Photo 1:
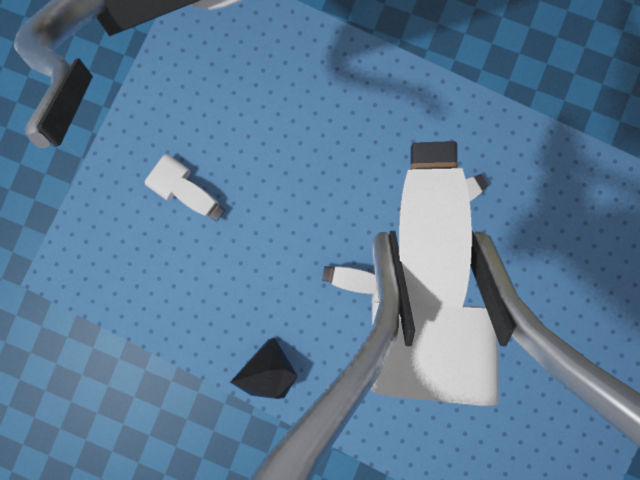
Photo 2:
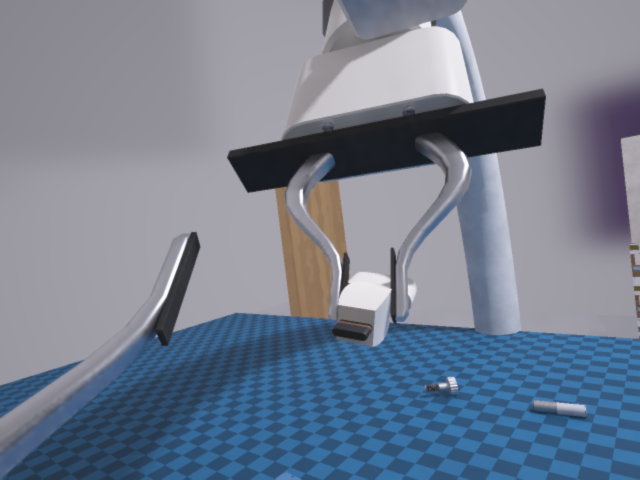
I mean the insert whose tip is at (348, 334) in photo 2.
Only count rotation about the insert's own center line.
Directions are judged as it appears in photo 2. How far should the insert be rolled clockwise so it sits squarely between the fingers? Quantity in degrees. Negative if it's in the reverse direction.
-12

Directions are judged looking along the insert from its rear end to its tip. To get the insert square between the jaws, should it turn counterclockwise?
no
